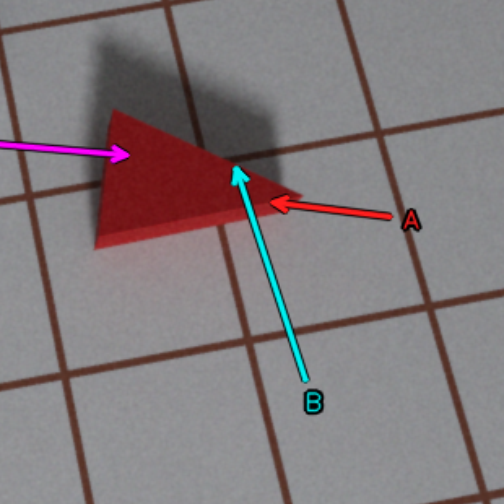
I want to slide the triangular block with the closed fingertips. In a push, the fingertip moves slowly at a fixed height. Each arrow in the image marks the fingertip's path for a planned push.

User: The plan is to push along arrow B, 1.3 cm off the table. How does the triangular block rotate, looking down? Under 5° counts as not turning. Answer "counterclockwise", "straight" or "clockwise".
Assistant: counterclockwise
